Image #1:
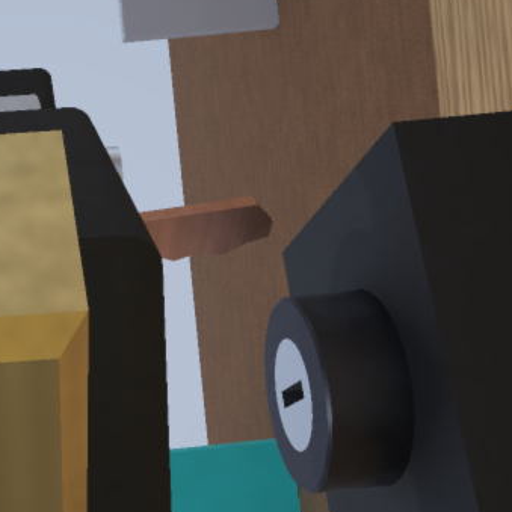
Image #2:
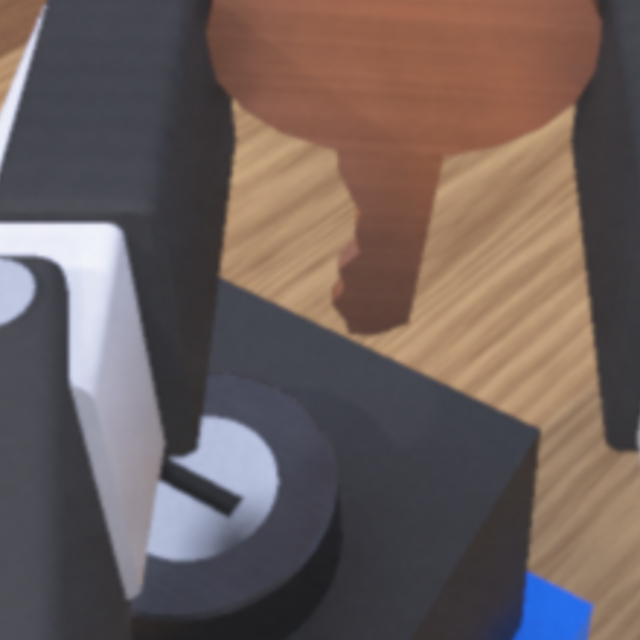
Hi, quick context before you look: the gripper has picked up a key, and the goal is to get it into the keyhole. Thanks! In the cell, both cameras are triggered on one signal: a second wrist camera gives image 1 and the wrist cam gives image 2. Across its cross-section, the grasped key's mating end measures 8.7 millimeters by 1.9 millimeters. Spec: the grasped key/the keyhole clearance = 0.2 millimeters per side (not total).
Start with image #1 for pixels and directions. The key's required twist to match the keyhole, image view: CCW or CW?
CW
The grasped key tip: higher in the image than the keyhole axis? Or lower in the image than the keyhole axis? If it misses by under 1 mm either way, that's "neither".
higher
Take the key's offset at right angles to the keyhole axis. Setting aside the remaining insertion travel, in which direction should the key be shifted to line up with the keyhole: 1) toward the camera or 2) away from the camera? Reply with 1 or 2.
1
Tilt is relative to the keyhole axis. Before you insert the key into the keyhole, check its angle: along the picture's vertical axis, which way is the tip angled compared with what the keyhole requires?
Up
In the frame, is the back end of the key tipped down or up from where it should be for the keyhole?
down
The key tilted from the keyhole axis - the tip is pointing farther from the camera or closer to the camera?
farther
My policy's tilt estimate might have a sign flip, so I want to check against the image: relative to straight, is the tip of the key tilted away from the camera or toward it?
The tip is tilted away from the camera.
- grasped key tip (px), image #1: (267, 224)
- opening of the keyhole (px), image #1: (292, 394)
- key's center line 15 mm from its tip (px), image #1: (162, 240)
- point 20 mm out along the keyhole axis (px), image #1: (140, 410)
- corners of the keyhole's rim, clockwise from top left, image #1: (281, 391), (301, 379), (304, 398), (284, 408)
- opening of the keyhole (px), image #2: (195, 486)
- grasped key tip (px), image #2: (362, 326)
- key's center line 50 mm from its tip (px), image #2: (408, 15)
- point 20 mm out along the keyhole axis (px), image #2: (165, 354)
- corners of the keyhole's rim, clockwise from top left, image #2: (162, 454), (244, 498), (228, 518), (146, 474)
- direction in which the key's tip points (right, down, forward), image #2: [-0.16, 0.53, 0.83]
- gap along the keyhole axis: 0.5 mm
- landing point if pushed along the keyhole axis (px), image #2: (362, 329)
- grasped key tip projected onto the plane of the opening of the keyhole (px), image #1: (271, 223)
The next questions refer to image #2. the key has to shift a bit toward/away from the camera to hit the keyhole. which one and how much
toward, 14.6 mm
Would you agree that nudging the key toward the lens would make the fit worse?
No
